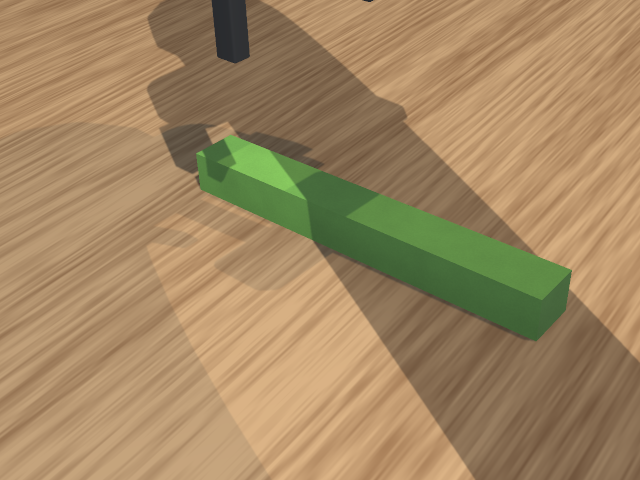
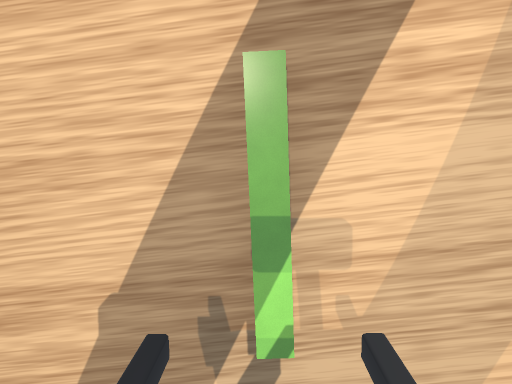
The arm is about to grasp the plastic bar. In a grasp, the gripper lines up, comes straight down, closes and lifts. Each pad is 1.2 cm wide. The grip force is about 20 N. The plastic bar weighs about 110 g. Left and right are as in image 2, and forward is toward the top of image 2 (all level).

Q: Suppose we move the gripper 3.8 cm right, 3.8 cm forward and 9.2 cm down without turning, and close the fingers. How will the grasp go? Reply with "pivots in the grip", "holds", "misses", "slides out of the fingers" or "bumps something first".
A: bumps something first

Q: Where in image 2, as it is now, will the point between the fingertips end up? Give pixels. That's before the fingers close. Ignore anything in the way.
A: [319, 212]
